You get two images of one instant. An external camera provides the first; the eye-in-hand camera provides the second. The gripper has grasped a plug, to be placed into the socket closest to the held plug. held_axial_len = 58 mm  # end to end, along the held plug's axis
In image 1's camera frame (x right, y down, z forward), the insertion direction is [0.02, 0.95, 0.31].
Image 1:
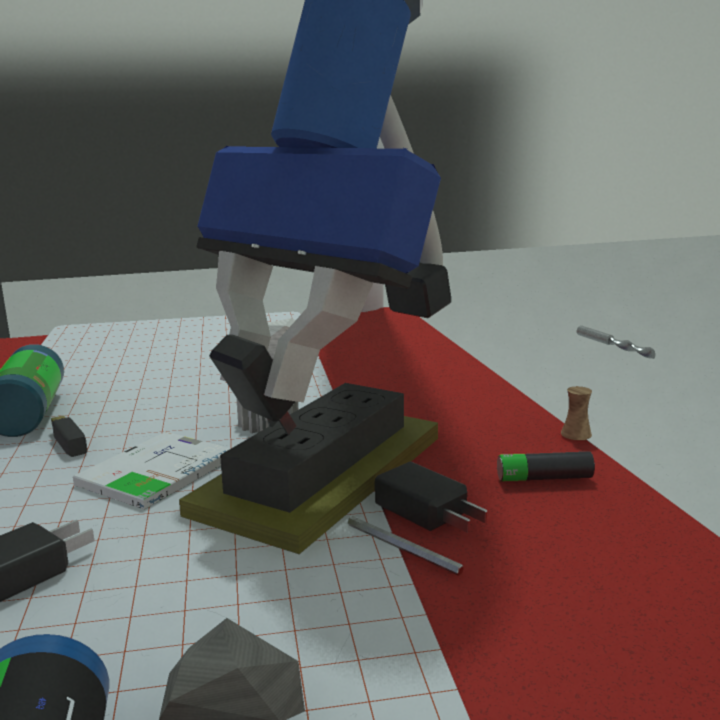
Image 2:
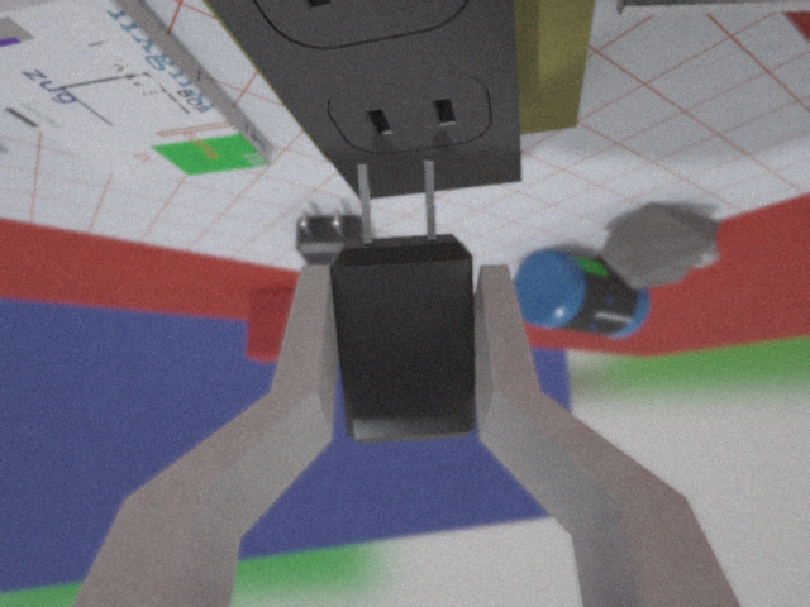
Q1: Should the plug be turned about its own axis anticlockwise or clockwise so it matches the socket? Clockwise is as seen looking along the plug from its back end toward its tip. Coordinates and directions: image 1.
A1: Anticlockwise
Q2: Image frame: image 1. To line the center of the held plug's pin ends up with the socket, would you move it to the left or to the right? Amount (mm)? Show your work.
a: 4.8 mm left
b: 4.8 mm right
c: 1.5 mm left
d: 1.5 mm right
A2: Tip at (283, 426), socket at (293, 438)
Gap along the axis ≈ 6.7 mm
Pushed straight in, it lands at (284, 438)
Its miss has a component of 9.3 px to the left
Scale that way ≈ 1.94 px/mm
Offset = 9.3 / 1.94 = 4.8 mm
Final answer: b
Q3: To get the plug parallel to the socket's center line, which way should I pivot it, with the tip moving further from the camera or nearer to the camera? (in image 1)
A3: Nearer
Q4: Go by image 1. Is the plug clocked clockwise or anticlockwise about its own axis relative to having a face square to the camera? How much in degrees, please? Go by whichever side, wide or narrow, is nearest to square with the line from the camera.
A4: Anticlockwise, 24°
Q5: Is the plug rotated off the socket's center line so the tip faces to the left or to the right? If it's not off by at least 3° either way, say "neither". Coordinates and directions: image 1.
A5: Right
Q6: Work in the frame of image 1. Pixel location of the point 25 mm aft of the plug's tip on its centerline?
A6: (263, 394)
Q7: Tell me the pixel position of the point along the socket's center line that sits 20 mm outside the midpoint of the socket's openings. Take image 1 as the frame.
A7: (291, 402)
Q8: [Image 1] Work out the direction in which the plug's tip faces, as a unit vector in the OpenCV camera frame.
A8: [0.34, 0.69, 0.64]
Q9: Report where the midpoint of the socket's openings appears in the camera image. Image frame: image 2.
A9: (411, 117)
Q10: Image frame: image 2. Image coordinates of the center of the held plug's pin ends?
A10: (395, 159)
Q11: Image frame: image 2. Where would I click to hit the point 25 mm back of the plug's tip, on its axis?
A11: (402, 284)
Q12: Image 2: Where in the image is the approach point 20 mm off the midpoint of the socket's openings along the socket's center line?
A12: (413, 216)
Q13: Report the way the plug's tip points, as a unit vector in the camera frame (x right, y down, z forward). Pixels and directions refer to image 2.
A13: [-0.06, -0.95, -0.29]
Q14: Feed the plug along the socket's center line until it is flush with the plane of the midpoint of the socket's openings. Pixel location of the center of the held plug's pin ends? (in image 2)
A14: (395, 128)
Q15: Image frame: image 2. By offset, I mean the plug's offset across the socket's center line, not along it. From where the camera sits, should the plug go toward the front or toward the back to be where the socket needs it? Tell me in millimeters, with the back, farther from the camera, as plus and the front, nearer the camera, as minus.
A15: -3.6 mm
